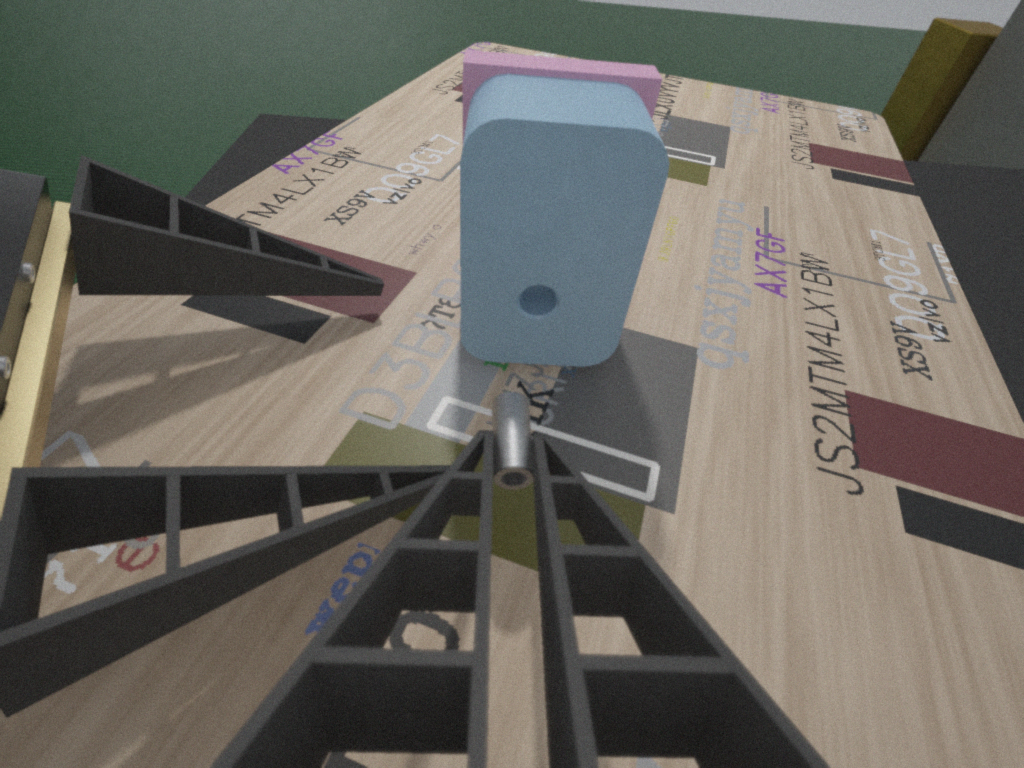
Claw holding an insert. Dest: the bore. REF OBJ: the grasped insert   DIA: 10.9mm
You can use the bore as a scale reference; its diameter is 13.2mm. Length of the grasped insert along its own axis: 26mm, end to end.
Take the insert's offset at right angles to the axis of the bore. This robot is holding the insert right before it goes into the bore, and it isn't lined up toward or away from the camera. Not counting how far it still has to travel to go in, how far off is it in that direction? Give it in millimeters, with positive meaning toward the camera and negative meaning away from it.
-4.3 mm
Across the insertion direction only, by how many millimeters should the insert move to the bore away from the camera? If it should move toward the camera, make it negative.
-4.3 mm
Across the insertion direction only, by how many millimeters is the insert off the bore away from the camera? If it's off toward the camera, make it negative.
+4.3 mm
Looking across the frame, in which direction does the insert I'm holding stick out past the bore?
To the left.
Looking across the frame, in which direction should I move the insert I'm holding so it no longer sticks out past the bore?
To the right.
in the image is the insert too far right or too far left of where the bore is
too far left
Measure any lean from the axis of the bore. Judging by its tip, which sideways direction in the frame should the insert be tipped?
Right
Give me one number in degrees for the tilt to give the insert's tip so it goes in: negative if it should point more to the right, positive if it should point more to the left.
-2.4°
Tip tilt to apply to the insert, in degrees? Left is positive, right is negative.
-2.4°
